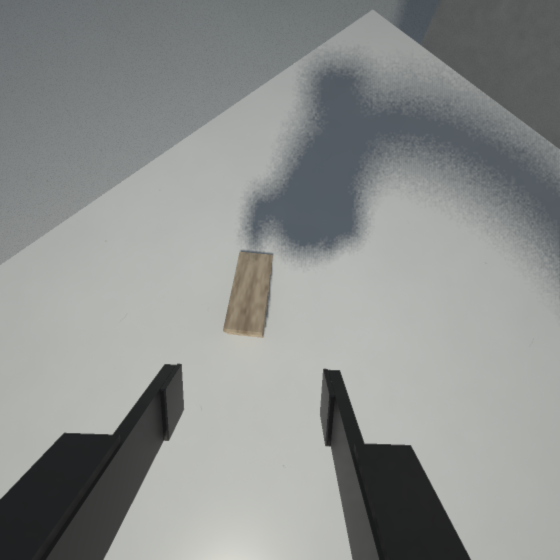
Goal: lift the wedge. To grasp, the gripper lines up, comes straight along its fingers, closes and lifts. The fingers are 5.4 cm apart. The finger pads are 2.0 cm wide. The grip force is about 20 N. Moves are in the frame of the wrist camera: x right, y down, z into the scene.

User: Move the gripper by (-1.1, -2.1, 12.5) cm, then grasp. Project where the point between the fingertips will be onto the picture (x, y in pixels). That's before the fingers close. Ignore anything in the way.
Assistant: (252, 306)

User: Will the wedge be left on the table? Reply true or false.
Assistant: false

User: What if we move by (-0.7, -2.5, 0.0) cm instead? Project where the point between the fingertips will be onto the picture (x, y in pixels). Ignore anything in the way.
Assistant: (235, 324)

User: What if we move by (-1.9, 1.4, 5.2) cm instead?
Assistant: (227, 380)

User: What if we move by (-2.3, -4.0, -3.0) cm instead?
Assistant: (163, 290)

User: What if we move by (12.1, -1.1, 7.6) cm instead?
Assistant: (450, 329)
